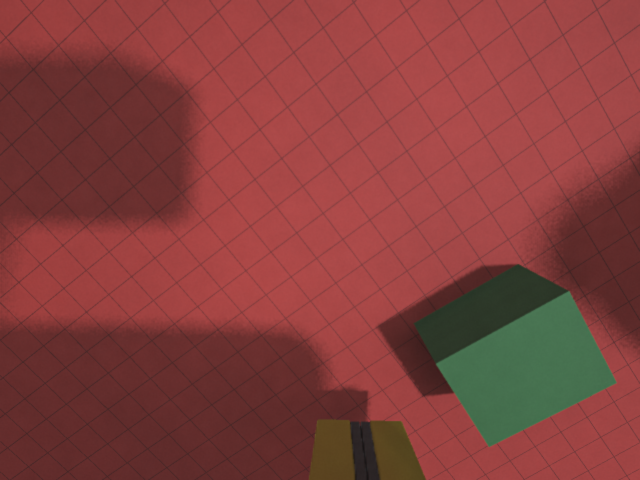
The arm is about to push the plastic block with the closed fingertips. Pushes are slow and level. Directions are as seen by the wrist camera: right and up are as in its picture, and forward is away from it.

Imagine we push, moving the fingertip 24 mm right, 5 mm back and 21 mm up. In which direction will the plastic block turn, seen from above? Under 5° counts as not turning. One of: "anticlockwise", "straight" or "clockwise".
clockwise
